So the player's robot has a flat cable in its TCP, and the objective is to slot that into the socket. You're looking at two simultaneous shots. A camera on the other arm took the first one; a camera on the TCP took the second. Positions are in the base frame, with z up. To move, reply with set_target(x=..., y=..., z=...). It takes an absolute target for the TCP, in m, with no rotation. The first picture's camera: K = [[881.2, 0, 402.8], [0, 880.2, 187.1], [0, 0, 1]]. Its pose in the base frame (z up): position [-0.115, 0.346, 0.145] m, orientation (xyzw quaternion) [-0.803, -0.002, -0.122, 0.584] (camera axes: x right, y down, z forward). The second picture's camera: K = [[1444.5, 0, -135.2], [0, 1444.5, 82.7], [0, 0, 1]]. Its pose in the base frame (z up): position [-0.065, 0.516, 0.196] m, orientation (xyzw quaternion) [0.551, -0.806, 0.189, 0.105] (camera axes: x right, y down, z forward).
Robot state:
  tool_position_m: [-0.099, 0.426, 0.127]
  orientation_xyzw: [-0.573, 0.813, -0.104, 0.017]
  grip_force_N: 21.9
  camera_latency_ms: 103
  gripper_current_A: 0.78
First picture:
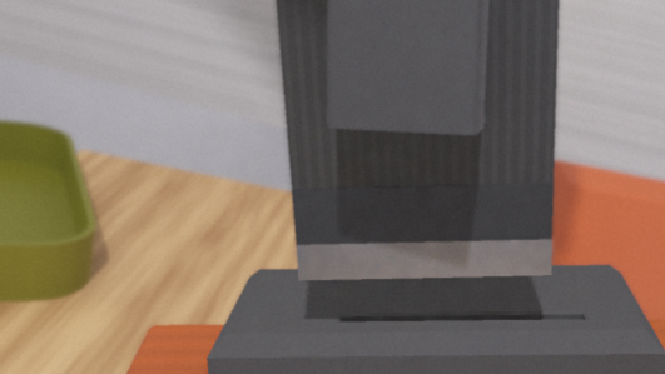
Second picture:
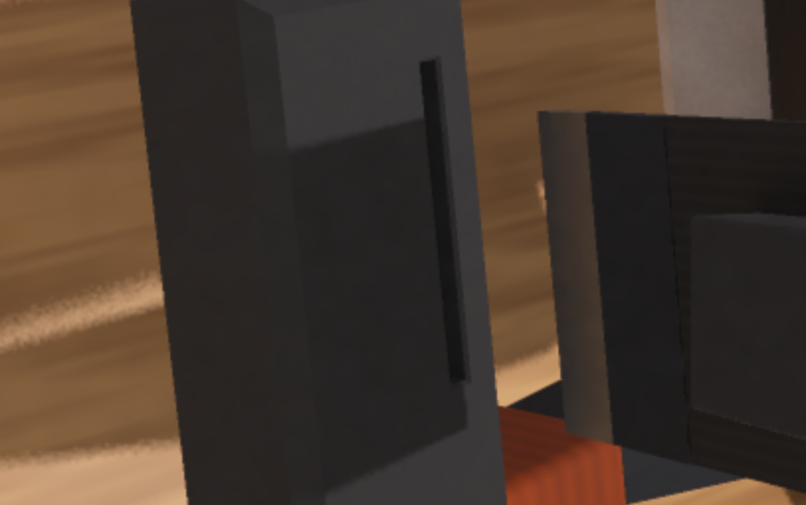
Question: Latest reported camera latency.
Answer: 103 ms

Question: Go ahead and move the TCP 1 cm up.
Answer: set_target(x=-0.099, y=0.426, z=0.137)
